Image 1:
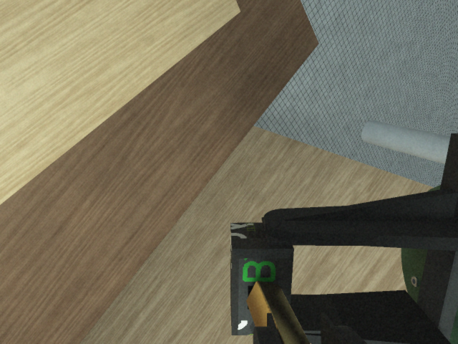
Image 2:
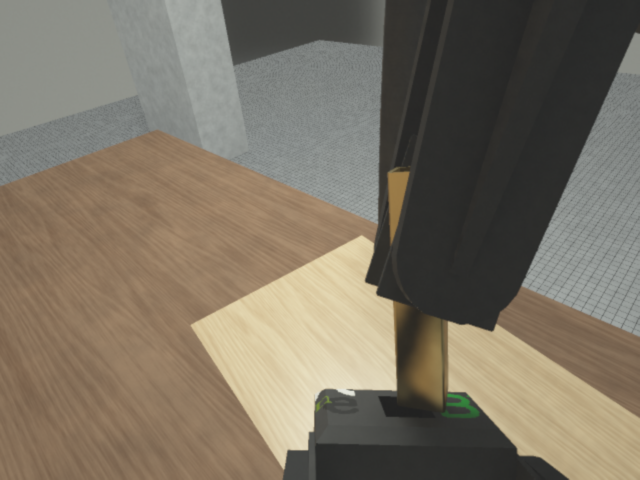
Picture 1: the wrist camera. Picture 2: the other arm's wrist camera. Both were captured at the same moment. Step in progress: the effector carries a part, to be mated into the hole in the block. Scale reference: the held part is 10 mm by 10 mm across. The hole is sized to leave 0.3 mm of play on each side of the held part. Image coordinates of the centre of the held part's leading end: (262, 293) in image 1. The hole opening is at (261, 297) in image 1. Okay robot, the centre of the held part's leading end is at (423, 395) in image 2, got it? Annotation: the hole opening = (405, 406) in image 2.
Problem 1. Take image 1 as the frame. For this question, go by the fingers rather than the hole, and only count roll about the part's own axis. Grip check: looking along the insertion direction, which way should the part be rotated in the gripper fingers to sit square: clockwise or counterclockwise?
Counterclockwise
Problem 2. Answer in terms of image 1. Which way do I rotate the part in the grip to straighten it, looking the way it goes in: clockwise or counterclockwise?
counterclockwise
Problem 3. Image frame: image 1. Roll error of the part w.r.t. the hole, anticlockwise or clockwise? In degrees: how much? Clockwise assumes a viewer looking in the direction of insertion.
clockwise, 22°
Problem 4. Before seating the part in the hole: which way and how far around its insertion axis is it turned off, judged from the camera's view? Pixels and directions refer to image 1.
clockwise 22°
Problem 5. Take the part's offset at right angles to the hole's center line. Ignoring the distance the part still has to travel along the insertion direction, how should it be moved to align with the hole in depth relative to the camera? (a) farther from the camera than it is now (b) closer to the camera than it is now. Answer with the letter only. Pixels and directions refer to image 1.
a
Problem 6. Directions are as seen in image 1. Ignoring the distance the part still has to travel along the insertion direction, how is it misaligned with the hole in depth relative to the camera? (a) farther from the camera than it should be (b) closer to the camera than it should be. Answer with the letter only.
b
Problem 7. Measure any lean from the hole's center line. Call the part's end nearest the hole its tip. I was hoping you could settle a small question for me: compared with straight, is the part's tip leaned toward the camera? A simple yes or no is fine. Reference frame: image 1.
Yes
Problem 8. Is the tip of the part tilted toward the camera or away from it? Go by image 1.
toward
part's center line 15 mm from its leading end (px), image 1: (278, 328)
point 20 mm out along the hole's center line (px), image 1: (269, 341)
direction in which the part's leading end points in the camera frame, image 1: [-0.22, -0.37, 0.90]
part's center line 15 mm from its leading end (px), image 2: (421, 333)
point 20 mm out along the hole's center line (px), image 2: (408, 316)
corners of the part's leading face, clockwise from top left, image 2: (404, 379), (448, 385), (445, 413), (396, 405)
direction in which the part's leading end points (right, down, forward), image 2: [0.08, 0.97, 0.24]
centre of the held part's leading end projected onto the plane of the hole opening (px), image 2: (423, 406)
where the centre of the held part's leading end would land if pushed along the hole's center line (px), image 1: (262, 288)
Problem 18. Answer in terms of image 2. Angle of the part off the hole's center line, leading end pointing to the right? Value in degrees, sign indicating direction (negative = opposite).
3
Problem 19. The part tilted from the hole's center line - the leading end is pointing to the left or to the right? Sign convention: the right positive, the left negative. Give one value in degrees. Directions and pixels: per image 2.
3
